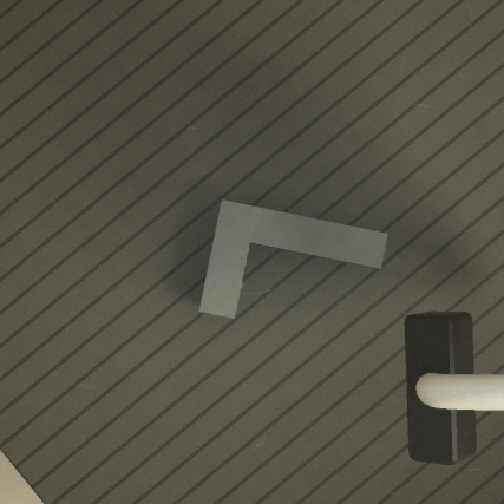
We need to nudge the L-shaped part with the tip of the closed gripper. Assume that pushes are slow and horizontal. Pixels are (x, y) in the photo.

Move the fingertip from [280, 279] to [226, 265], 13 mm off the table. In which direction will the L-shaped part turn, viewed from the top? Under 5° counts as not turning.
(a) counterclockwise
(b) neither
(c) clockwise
c
